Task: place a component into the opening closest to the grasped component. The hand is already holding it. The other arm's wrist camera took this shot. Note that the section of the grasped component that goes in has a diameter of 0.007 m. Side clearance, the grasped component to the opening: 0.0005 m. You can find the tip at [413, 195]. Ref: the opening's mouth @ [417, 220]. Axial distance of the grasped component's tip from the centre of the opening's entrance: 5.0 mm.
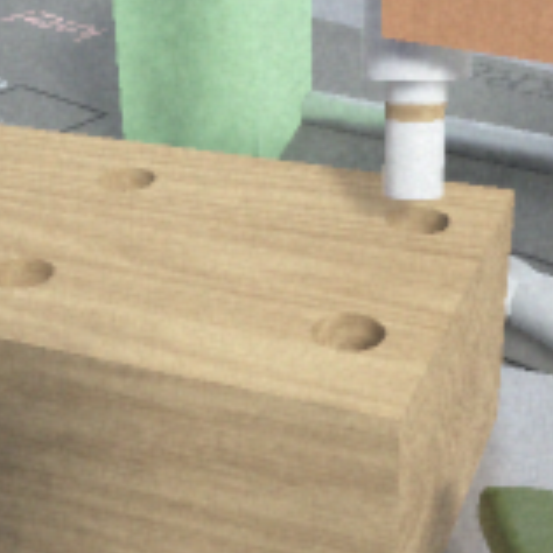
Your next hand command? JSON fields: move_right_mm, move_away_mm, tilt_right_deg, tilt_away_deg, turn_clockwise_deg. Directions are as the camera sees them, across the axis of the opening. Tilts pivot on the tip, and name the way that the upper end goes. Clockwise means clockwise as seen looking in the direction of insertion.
{"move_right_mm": 0.7, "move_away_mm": 3.4, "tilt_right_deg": 1, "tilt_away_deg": -16, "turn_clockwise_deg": 0}

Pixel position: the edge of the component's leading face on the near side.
[412, 200]

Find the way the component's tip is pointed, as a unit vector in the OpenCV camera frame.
[0.02, 0.98, 0.20]

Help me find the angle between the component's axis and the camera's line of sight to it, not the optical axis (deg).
80.6°

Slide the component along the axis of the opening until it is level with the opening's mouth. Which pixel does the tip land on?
[411, 232]

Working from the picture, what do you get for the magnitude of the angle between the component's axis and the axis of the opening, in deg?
15.7°
